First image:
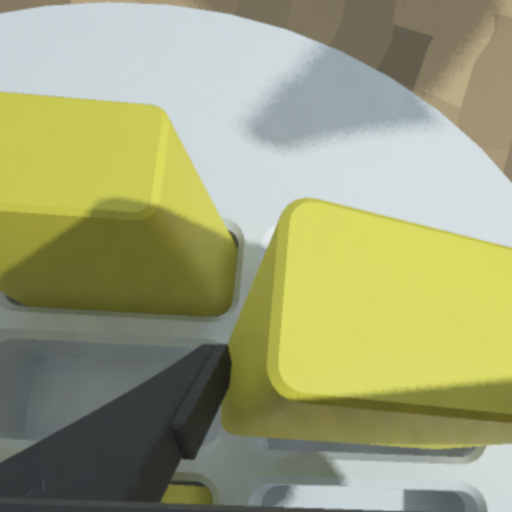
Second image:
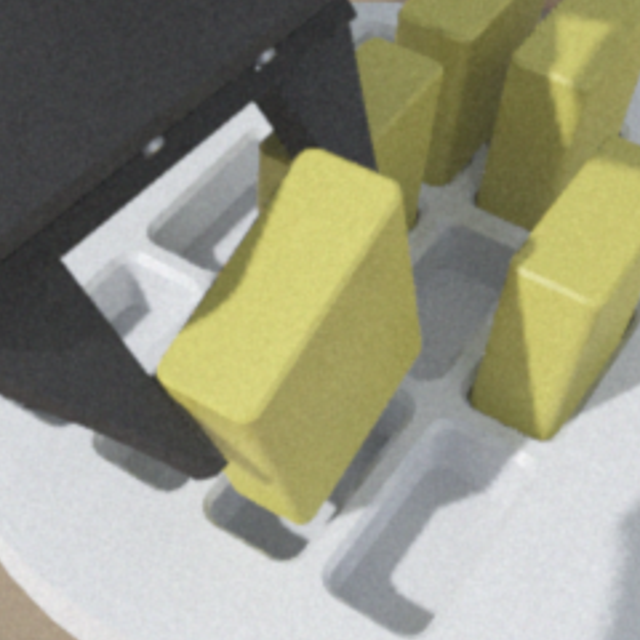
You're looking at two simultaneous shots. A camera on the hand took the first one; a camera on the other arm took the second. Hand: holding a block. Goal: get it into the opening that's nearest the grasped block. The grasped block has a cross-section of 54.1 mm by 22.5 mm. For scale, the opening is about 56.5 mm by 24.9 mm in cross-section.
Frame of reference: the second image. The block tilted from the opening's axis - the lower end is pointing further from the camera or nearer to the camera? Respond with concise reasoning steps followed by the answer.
Lower end at [327, 414]
50 mm back along its center line: [292, 315]
If it were straight, that would be at [346, 259]
The difference has a component of 50.9 px nearer to the camera
At about 3.74 px/mm, that's 50.9 / 3.74 = 13.6 mm
Its rear end leans asin(13.6 / 50) = 16° that way, so its lower end points further from the camera
Answer: Further
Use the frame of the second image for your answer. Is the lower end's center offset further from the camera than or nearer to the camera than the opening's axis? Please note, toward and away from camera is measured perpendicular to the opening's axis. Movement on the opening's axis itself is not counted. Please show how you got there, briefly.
Lower end at [327, 414], opening at [312, 454]
Gap along the axis ≈ 9.9 mm
Pushed straight in, it lands at [324, 439]
Its miss has a component of 16.5 px further from the camera
Scale that way ≈ 3.33 px/mm
Offset = 16.5 / 3.33 = 5.0 mm
Answer: Further
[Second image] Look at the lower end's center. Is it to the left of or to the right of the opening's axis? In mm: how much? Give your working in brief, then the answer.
Lower end at [327, 414], opening at [312, 454]
Gap along the axis ≈ 9.9 mm
Pushed straight in, it lands at [324, 439]
Its miss has a component of 10.8 px to the right
Scale that way ≈ 4.12 px/mm
Offset = 10.8 / 4.12 = 2.6 mm
Answer: 2.6 mm right
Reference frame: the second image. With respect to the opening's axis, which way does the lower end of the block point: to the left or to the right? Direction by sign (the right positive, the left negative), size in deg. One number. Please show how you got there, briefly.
Lower end at [327, 414]
50 mm back along its center line: [292, 315]
If it were straight, that would be at [346, 259]
The difference has a component of 47.5 px to the left
At about 5.11 px/mm, that's 47.5 / 5.11 = 9.3 mm
Its rear end leans asin(9.3 / 50) = 11° that way, so its lower end points to the right
Answer: +11
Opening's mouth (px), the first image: [369, 403]
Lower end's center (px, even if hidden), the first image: [345, 394]
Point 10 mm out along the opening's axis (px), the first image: [370, 395]
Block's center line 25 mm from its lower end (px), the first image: [384, 378]
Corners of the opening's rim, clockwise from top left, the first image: [259, 349], [481, 361], [480, 457], [251, 448]
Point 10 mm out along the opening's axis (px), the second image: [314, 429]
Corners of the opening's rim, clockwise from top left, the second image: [331, 358], [415, 402], [290, 563], [202, 509]
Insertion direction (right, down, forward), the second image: [-0.01, 0.54, 0.84]
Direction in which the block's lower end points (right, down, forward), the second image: [0.21, 0.30, 0.93]
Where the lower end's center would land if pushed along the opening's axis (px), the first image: [347, 402]
